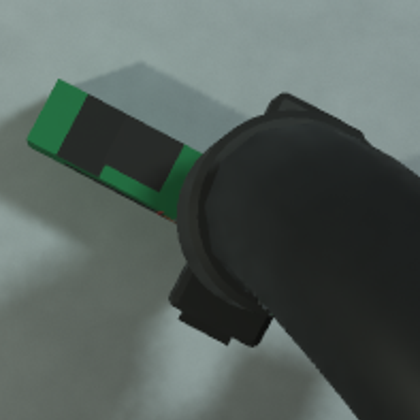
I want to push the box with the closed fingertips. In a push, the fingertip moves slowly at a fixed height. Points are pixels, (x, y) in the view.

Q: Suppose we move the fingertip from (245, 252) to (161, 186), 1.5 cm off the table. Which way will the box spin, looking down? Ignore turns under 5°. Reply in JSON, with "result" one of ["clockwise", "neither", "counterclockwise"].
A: {"result": "neither"}
